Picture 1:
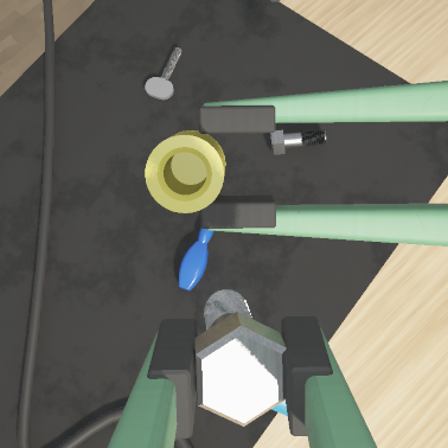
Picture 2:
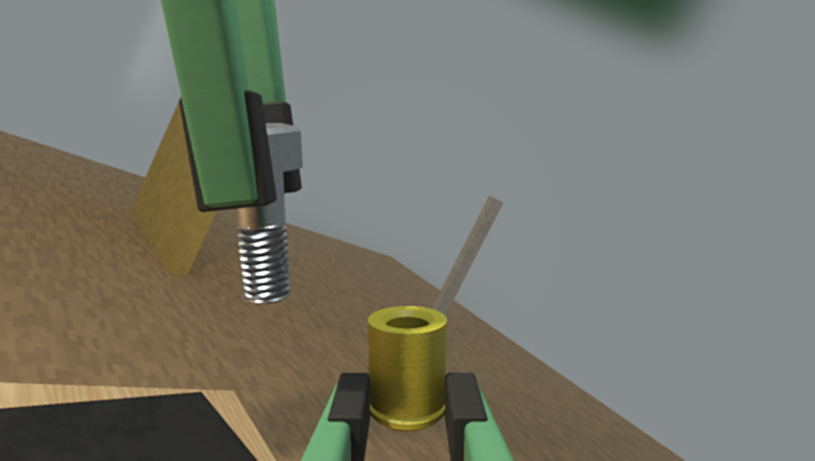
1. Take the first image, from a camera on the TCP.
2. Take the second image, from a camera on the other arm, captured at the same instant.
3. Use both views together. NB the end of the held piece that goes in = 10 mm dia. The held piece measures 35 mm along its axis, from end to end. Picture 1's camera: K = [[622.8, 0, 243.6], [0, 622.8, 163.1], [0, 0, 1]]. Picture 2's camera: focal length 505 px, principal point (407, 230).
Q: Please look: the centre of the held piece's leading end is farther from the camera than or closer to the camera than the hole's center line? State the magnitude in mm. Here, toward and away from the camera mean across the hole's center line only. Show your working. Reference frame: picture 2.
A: Tip at (267, 295), hole at (407, 318)
Gap along the axis ≈ 8.6 mm
Pushed straight in, it lands at (269, 333)
Its miss has a component of 8.3 px closer to the camera
Scale that way ≈ 1.59 px/mm
Offset = 8.3 / 1.59 = 5.2 mm
Final answer: closer, 5.2 mm
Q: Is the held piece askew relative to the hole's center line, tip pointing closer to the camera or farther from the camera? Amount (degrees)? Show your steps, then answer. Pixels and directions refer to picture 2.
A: If it were straight, the held piece would be seen about 73° from end-on
It's seen about 68° from end-on
Its back end leans 73 - 68 = 5° closer to the camera, so its tip points farther from the camera
Final answer: farther, 5°
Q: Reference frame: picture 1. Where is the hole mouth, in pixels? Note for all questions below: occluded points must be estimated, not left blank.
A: (184, 174)
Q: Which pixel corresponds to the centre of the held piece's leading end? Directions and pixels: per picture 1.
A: (225, 309)
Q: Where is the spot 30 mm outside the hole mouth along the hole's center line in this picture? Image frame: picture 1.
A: (171, 193)
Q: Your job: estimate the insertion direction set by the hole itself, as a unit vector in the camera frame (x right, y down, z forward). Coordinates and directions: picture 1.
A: [-0.01, -0.10, 0.99]
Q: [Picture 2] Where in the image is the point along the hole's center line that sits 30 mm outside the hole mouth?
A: (407, 190)
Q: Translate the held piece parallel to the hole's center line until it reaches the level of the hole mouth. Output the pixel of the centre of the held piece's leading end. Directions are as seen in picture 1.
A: (226, 297)
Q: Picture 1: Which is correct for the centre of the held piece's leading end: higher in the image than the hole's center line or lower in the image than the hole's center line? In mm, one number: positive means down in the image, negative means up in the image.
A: 29.7
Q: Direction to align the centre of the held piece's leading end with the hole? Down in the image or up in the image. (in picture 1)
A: up
